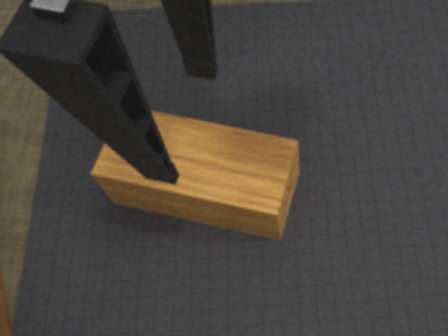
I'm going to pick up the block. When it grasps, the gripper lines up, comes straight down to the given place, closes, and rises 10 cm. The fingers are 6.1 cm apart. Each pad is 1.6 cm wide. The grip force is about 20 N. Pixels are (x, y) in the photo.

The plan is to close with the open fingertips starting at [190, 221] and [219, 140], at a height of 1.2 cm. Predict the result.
It's held firmly, and lifts cleanly.
